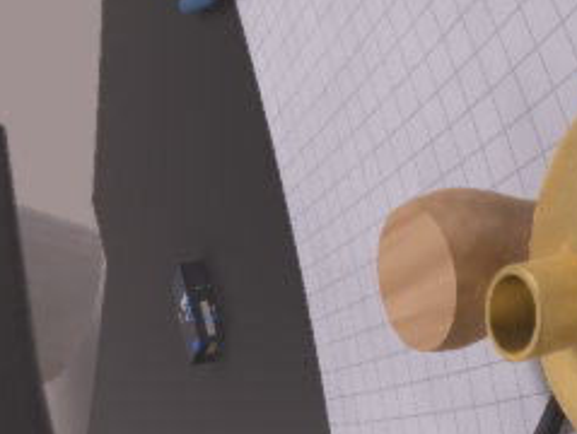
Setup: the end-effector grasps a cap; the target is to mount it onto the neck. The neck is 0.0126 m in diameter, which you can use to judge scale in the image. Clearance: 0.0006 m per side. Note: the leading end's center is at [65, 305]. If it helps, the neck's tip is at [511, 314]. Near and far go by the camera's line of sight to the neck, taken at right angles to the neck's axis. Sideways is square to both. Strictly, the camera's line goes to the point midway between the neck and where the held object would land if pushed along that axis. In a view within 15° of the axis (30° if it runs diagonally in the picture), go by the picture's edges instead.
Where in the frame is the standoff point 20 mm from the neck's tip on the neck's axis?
[374, 340]

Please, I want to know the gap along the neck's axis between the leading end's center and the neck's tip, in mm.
55

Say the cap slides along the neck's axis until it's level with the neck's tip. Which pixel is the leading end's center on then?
[488, 265]

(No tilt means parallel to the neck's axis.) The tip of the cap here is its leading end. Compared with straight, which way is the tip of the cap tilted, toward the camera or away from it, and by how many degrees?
Away from the camera, 15°

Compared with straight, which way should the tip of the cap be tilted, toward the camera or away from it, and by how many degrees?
Toward the camera, 15°

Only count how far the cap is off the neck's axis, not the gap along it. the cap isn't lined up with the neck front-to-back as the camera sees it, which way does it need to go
forward, toward the camera

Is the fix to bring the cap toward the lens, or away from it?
Toward the lens, 4 mm.

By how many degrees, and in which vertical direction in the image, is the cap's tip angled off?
15° down
